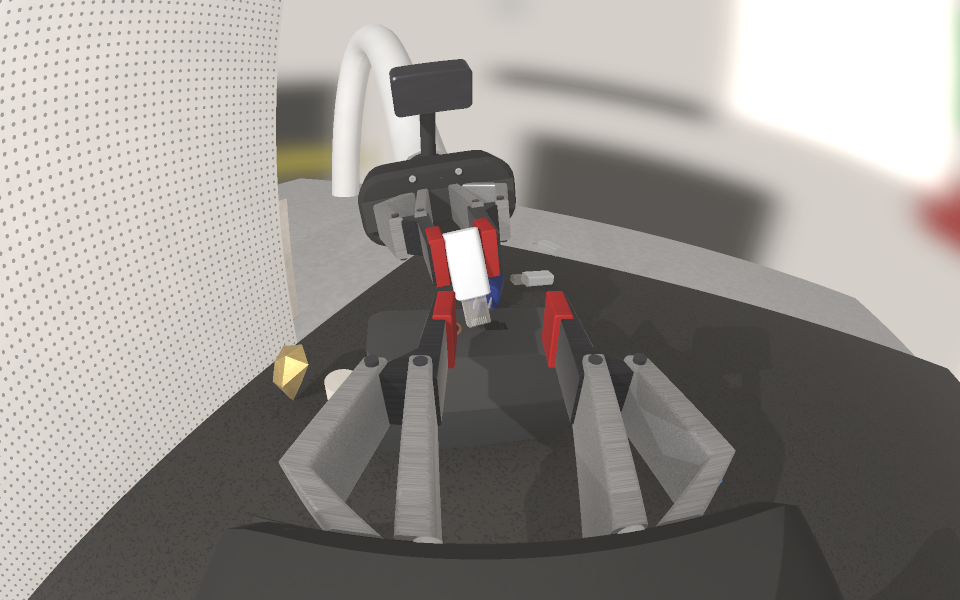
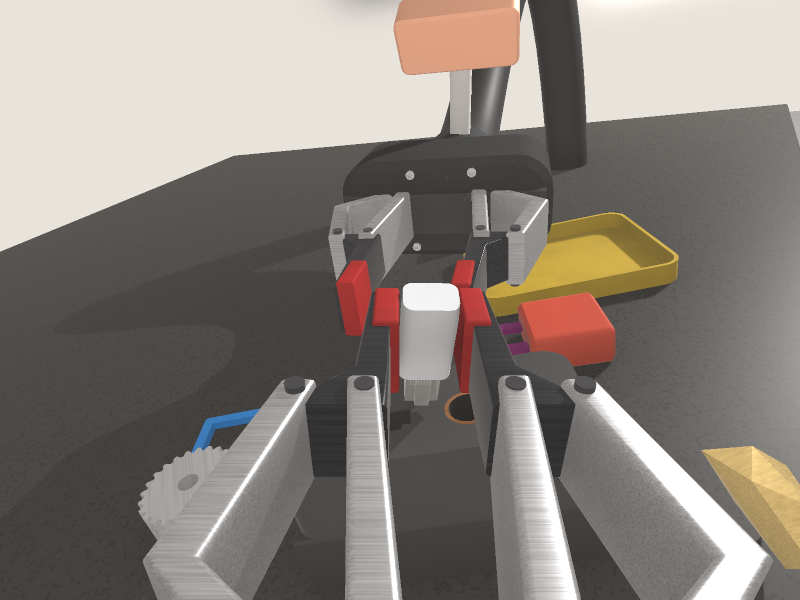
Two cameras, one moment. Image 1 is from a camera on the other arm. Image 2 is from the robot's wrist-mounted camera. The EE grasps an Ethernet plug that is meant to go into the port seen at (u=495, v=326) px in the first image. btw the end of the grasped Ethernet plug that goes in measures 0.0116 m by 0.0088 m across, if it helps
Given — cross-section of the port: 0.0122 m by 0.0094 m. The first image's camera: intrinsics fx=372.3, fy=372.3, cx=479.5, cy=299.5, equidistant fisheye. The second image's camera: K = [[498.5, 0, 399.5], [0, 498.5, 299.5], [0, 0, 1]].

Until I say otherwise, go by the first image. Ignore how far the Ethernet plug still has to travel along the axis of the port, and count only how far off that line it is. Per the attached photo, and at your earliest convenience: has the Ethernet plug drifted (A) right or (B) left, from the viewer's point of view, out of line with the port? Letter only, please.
B

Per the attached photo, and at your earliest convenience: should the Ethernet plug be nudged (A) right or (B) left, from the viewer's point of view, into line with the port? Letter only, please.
A

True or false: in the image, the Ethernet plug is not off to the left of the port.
False

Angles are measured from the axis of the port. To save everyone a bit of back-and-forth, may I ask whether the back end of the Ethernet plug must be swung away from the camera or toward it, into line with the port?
Toward

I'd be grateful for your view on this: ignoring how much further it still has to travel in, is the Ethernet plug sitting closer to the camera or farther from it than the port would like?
closer

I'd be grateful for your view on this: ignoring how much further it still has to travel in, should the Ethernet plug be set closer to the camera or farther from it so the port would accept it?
farther

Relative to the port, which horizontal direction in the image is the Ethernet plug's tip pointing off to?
Right
